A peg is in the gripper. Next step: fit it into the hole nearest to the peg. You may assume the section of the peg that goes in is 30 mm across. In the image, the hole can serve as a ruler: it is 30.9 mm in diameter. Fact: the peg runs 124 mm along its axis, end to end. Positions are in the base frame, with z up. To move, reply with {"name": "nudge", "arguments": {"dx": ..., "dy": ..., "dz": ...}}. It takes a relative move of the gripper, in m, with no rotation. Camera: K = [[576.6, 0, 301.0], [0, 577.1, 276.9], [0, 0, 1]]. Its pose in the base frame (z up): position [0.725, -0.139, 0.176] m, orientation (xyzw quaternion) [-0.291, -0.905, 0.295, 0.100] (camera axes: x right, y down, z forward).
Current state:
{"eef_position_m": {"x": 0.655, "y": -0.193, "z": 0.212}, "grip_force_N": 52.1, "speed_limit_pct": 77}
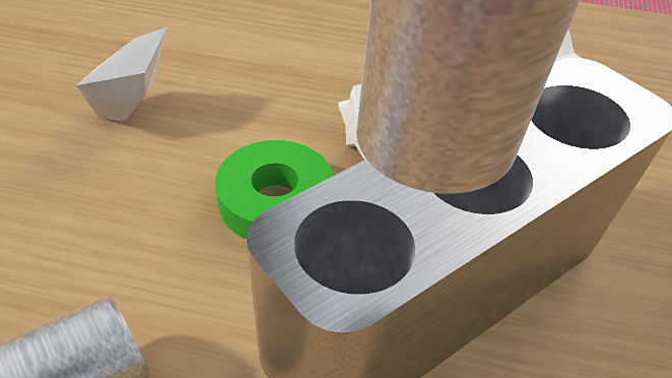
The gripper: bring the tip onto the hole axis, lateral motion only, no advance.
{"name": "nudge", "arguments": {"dx": 0.005, "dy": -0.013, "dz": 0.000}}
